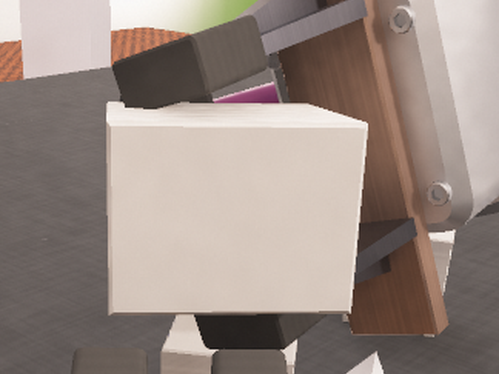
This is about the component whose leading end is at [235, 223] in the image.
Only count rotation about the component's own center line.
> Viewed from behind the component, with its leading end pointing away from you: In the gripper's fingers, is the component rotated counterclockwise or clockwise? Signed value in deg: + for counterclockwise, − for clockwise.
19
